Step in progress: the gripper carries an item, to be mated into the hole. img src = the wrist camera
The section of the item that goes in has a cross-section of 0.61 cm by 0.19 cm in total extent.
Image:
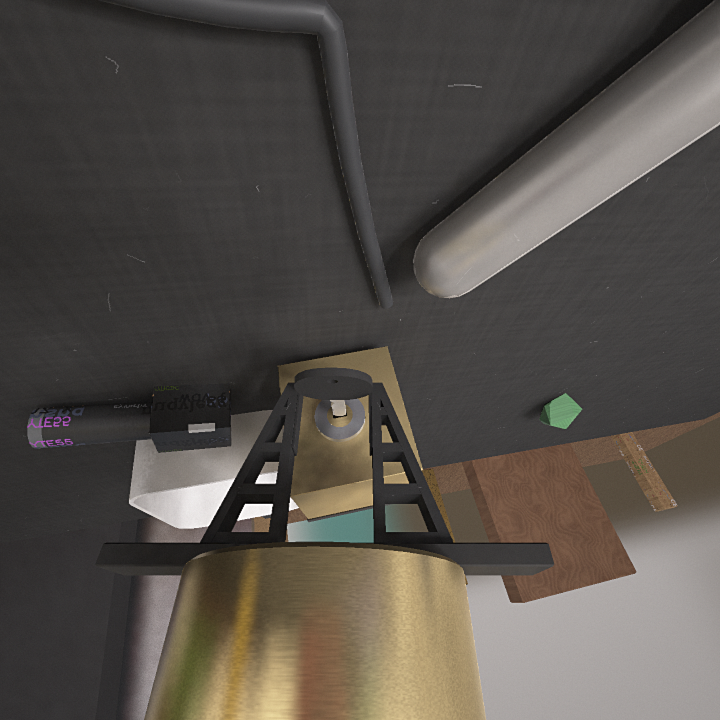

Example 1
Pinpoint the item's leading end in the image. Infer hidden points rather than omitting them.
x=339, y=414

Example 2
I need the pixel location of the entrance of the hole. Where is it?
x=339, y=415

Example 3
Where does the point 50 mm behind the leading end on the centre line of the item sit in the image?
x=332, y=377

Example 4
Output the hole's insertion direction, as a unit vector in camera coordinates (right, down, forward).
[0.02, 0.53, 0.85]

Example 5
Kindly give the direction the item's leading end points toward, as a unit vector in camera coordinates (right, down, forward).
[0.00, 0.38, 0.92]

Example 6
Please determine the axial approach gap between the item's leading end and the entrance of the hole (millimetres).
1.4 mm

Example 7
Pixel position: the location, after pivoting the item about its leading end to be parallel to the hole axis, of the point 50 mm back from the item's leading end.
x=330, y=356

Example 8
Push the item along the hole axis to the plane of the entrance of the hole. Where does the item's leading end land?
x=339, y=415

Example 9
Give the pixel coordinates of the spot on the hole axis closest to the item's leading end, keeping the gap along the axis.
x=339, y=413

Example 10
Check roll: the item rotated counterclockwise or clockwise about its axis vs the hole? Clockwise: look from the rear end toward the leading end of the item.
Clockwise

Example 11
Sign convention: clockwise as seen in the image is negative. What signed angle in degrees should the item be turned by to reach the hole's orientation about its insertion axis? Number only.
11

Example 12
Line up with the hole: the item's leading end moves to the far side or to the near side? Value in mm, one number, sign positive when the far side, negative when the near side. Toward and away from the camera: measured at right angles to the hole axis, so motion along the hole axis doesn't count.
0.2

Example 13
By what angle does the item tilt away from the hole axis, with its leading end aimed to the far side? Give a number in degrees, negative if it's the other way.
9

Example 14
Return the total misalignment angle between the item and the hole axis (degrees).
9°
